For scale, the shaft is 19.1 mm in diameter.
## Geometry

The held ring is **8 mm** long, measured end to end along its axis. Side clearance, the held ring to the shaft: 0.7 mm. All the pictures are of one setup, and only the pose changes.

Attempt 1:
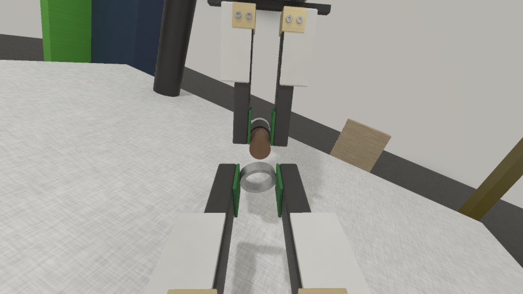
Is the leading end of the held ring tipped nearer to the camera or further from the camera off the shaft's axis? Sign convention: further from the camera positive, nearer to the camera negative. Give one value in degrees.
-22
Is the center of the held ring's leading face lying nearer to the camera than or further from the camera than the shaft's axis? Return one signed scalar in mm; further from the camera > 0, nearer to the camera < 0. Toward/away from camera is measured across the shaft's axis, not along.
7
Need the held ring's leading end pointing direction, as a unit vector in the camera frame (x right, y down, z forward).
[-0.12, -0.67, 0.73]
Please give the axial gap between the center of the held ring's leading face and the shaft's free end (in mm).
34

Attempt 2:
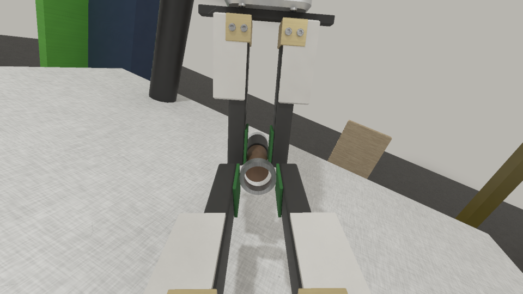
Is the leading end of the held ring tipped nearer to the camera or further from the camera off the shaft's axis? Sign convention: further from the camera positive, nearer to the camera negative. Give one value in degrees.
0
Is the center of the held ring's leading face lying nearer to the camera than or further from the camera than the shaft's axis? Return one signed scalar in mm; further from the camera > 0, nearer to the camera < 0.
-4
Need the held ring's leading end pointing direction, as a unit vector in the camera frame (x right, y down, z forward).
[-0.02, -0.35, 0.94]
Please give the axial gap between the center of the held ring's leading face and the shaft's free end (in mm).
12

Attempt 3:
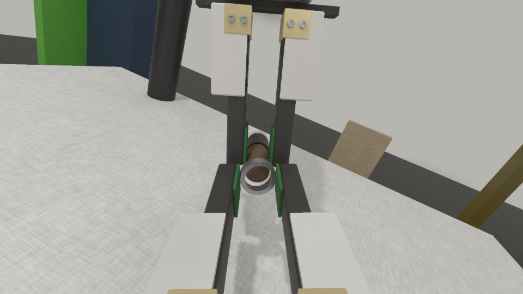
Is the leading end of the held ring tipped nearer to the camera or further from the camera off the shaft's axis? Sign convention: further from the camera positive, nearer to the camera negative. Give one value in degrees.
0
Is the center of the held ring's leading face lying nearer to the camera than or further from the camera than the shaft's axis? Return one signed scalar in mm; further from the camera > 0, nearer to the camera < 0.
0
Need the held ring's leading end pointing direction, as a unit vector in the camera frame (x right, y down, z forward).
[-0.16, -0.34, 0.93]
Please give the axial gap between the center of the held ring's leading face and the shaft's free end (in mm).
4

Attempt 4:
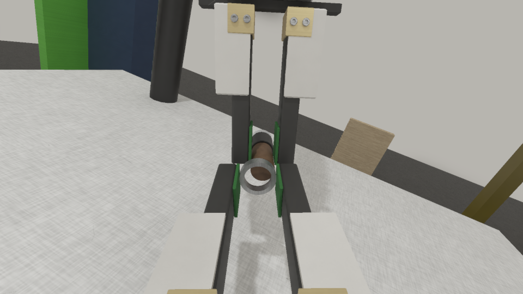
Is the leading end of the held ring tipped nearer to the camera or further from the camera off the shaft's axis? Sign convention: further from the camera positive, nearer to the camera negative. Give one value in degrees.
-1
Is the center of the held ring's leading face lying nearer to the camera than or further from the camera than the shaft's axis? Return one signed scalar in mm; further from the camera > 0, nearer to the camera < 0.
1
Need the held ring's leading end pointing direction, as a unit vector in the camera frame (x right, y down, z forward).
[-0.03, -0.36, 0.93]
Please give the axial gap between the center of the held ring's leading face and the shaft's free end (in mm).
5

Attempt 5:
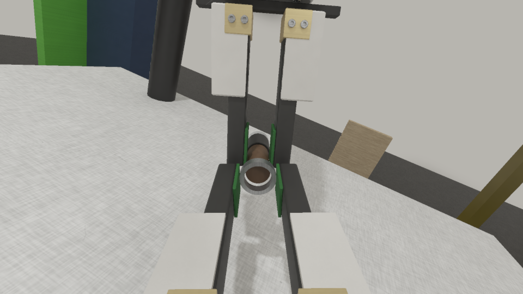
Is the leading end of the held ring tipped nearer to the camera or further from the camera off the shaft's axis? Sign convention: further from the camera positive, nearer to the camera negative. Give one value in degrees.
0
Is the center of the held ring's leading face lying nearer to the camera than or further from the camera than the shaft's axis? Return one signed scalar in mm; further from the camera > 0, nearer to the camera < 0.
0
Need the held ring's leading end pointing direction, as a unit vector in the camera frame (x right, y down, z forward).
[-0.01, -0.35, 0.94]
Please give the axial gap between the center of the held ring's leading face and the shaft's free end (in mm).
3

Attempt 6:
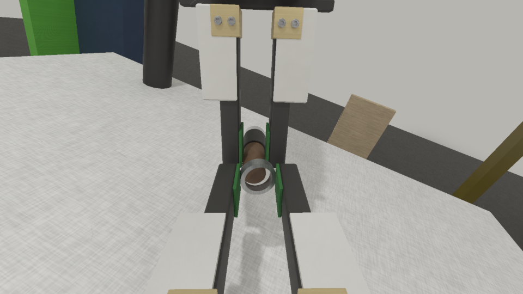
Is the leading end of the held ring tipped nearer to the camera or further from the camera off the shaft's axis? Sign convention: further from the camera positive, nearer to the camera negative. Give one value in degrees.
1
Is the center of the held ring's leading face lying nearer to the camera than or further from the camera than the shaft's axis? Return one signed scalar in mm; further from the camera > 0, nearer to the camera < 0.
-3
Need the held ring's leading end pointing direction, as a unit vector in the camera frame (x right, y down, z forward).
[-0.21, -0.43, 0.88]
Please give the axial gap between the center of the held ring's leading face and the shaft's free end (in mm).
4

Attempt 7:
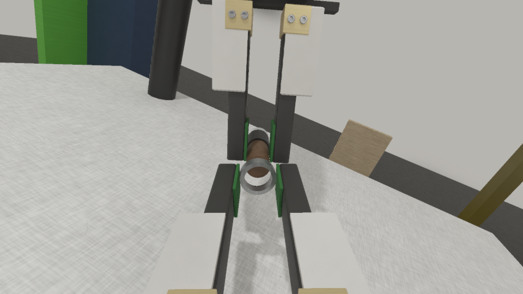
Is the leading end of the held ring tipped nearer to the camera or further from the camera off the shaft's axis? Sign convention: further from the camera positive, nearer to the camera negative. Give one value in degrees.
-1
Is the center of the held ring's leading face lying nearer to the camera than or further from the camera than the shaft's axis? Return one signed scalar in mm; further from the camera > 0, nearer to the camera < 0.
3
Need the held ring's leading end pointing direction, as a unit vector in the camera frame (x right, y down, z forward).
[-0.10, -0.37, 0.92]
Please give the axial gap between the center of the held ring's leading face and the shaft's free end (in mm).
6

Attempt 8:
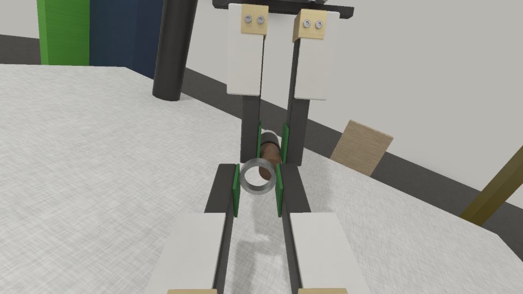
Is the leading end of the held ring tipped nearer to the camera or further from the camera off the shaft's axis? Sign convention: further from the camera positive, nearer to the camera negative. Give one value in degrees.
0
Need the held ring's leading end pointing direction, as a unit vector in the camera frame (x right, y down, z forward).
[-0.01, -0.35, 0.94]
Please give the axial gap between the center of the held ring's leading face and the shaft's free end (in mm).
6
